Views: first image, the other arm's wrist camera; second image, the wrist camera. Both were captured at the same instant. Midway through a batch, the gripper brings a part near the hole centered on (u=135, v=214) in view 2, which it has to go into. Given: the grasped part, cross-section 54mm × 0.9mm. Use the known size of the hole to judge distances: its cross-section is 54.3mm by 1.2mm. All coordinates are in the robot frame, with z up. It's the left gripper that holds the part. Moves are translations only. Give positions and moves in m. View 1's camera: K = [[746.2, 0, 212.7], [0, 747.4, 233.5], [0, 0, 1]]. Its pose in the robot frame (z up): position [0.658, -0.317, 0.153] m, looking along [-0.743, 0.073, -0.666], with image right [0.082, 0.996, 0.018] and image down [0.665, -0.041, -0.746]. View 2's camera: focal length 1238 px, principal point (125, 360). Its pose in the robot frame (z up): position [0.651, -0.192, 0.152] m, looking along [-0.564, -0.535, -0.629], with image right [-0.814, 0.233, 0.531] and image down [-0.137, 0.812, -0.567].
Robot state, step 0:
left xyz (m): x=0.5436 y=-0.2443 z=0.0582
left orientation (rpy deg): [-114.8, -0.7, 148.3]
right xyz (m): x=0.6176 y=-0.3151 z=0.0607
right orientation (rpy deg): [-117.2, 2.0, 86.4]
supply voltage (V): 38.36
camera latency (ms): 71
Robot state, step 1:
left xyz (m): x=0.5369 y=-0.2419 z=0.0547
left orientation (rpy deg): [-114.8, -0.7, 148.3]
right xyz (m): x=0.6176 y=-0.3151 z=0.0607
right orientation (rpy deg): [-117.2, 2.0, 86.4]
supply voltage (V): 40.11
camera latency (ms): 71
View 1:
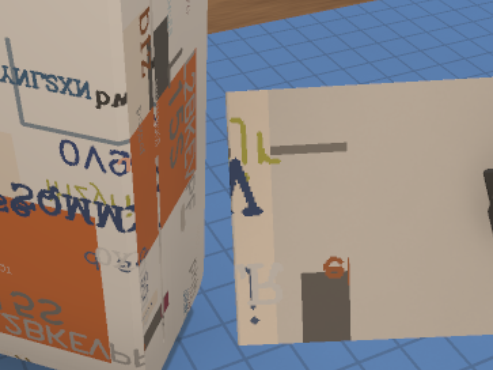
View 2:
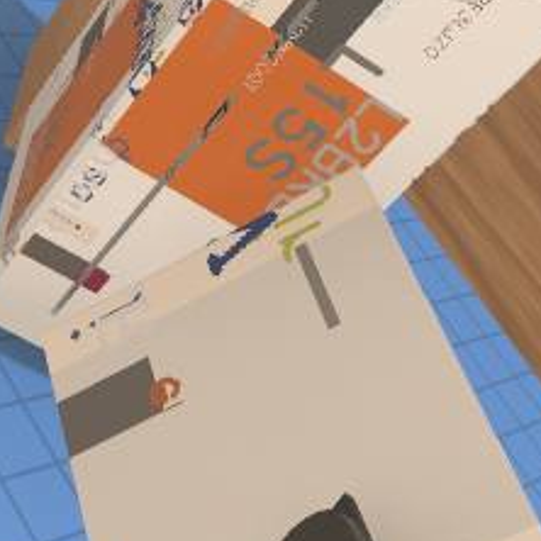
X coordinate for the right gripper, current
0.6176
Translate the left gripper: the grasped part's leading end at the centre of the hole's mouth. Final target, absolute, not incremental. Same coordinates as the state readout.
x=0.5374 y=-0.2571 z=0.0456
